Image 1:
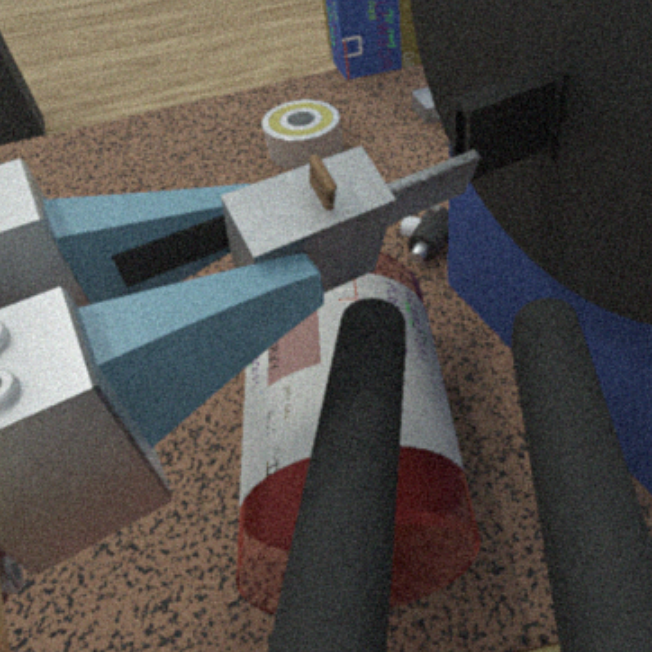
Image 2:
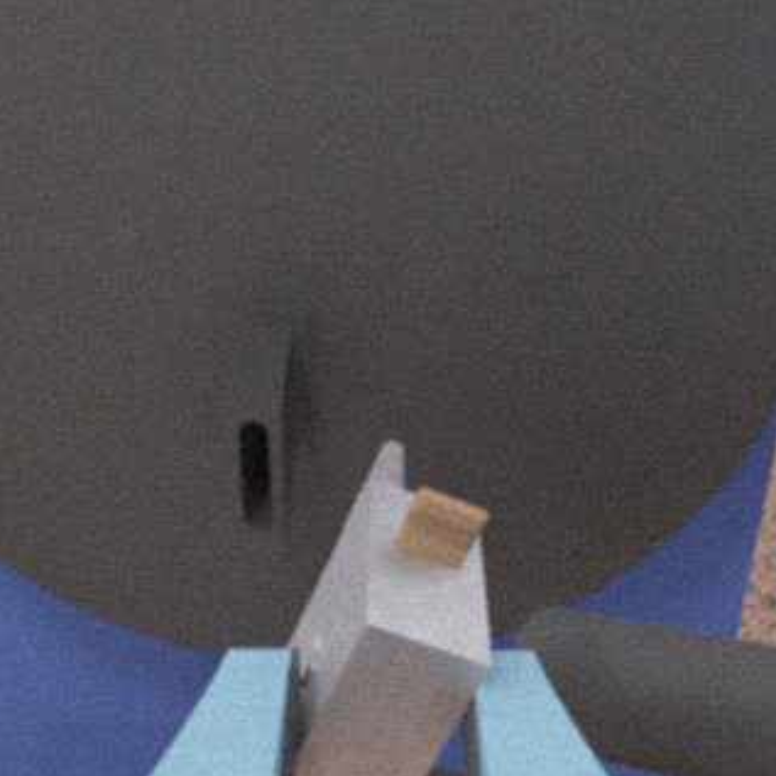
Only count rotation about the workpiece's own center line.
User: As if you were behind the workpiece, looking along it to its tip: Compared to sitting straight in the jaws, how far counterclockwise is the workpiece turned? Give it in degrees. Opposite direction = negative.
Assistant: -23
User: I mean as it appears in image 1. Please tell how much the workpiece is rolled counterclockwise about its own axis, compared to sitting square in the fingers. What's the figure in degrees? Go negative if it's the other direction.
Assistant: -23
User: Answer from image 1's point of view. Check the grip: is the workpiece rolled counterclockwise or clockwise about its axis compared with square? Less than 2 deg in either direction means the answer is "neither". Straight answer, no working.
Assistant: Clockwise
